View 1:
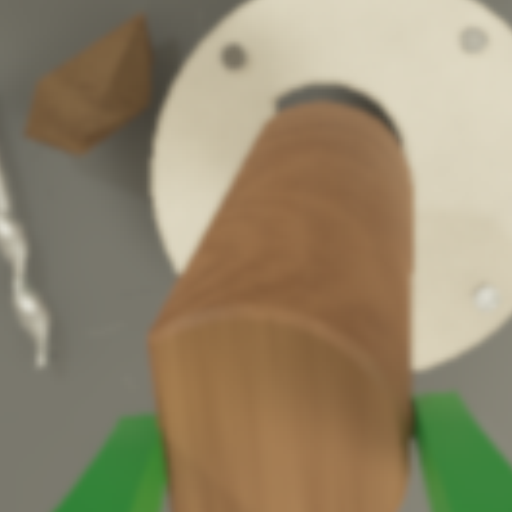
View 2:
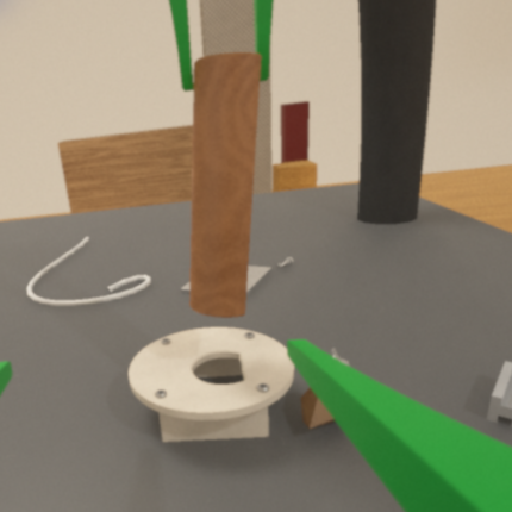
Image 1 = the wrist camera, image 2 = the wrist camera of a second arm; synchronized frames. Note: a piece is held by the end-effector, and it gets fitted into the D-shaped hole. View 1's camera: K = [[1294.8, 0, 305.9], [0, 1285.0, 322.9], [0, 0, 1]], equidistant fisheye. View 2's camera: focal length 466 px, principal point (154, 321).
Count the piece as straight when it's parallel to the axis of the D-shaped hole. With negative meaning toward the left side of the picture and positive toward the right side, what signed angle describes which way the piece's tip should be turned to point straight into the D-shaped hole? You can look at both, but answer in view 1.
-5.4°

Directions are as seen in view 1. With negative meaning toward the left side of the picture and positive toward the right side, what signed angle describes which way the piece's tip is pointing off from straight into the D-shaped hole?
+5.4°

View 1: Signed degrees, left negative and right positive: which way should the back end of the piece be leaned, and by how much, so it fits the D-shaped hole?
+5.4°

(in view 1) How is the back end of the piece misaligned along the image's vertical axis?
Tilted down

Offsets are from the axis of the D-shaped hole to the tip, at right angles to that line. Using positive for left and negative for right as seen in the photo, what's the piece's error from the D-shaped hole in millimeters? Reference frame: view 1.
+1.6 mm

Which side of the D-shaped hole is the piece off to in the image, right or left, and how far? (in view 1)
Left, 1.6 mm

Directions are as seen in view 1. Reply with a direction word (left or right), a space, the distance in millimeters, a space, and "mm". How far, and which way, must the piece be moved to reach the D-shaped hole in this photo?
right 1.6 mm
